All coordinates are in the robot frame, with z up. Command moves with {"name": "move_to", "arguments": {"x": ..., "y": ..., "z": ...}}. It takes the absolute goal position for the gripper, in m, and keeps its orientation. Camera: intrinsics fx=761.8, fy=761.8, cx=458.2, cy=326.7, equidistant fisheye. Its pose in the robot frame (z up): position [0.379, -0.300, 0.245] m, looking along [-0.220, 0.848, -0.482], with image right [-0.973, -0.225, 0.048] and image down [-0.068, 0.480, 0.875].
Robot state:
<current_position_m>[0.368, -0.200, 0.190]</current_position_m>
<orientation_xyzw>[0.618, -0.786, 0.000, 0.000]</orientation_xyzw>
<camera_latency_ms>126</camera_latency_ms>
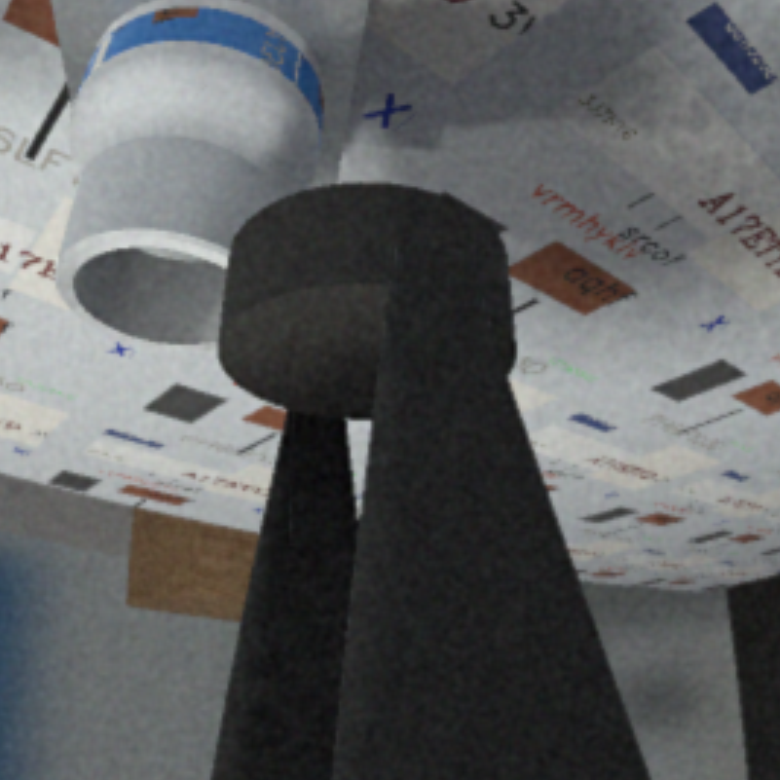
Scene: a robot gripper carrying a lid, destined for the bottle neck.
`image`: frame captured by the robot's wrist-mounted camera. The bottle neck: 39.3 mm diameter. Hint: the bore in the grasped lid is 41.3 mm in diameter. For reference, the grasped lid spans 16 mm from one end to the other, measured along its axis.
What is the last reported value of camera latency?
126 ms
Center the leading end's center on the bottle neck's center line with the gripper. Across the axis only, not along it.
{"name": "move_to", "arguments": {"x": 0.402, "y": -0.186, "z": 0.190}}
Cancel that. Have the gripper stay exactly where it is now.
{"name": "move_to", "arguments": {"x": 0.368, "y": -0.200, "z": 0.190}}
